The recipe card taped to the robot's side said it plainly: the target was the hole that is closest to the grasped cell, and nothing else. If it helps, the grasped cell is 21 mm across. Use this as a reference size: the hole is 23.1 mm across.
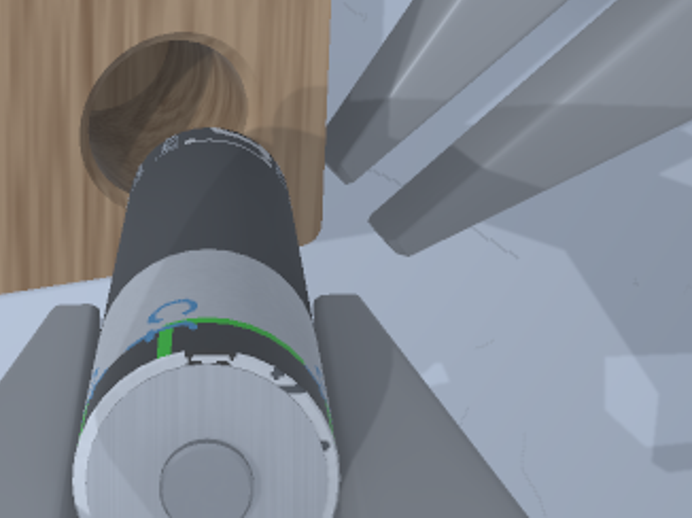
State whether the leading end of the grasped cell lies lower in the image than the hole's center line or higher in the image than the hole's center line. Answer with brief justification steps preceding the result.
Leading end at (209, 205), hole at (173, 124)
Gap along the axis ≈ 11.5 mm
Pushed straight in, it lands at (180, 171)
Its miss has a component of 47.4 px down in the image
Scale that way ≈ 6.8 px/mm
Offset = 47.4 / 6.8 = 7.0 mm
Final answer: lower

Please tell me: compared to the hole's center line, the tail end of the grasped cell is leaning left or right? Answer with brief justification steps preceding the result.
Leading end at (209, 205)
50 mm back along its center line: (207, 371)
If it were straight, that would be at (387, 423)
The difference has a component of 169.4 px left
At about 9.94 px/mm, that's 169.4 / 9.94 = 17.0 mm
Its tail end leans asin(17.0 / 50) = 20° that way, so its leading end points right
Final answer: left

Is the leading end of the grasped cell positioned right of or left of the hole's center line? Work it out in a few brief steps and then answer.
Leading end at (209, 205), hole at (173, 124)
Gap along the axis ≈ 11.5 mm
Pushed straight in, it lands at (180, 171)
Its miss has a component of 7.0 px right
Scale that way ≈ 6.98 px/mm
Offset = 7.0 / 6.98 = 1.0 mm
Final answer: right

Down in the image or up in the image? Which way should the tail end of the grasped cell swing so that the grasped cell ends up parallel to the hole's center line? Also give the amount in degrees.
down, 8 deg
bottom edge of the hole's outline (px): (174, 202)
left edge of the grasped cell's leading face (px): (129, 210)
